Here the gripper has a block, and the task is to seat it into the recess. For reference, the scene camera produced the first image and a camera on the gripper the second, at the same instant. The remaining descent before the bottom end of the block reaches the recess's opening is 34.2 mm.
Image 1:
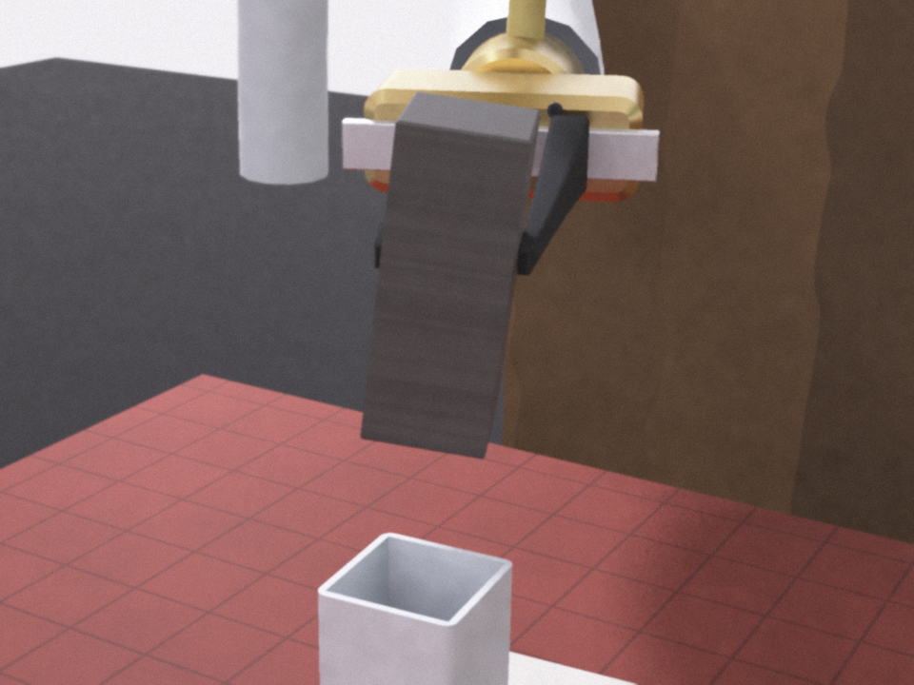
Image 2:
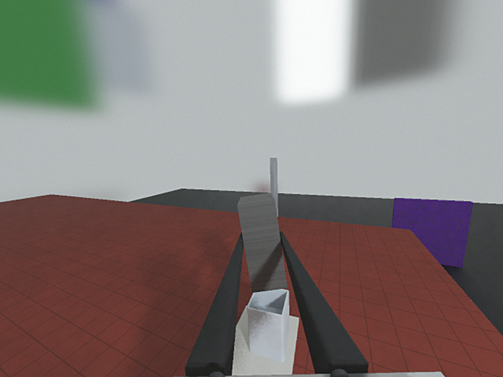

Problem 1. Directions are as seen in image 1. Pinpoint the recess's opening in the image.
(416, 576)

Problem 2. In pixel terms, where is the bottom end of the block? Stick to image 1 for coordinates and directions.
(430, 424)

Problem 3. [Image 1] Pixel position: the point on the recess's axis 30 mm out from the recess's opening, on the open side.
(417, 466)

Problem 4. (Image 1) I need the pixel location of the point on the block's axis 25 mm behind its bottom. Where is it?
(442, 333)

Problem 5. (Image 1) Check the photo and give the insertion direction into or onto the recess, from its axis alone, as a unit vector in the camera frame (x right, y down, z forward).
[-0.01, 0.94, 0.34]

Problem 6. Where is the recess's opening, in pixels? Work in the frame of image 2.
(268, 298)

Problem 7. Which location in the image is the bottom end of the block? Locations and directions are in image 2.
(268, 280)

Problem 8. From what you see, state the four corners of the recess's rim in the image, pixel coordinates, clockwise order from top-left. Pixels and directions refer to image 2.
(258, 285), (287, 291), (281, 314), (248, 307)

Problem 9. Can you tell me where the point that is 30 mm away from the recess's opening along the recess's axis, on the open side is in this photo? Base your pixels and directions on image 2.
(268, 273)

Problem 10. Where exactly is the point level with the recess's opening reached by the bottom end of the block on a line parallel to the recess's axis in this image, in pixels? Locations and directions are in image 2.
(269, 311)

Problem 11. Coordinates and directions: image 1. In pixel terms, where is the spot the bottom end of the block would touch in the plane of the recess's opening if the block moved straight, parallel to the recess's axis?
(429, 545)

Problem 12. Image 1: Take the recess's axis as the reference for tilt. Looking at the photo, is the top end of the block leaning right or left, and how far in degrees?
Right, 6.3°

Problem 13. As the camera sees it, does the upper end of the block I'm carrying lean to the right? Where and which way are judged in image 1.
Yes

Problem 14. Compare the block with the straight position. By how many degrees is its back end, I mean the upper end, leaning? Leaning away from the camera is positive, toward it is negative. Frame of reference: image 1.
-3.2°

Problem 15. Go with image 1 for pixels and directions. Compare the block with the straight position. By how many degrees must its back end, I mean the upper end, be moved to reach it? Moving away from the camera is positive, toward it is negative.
+3.2°

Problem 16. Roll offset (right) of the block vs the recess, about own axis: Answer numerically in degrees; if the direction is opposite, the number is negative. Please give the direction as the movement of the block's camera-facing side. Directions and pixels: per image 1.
18.6

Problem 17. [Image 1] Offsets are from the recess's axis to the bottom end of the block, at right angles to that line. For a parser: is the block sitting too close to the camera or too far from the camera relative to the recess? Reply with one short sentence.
It is too far from the camera.

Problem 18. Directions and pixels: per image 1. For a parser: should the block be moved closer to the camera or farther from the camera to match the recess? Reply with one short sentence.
It should be moved closer to the camera.
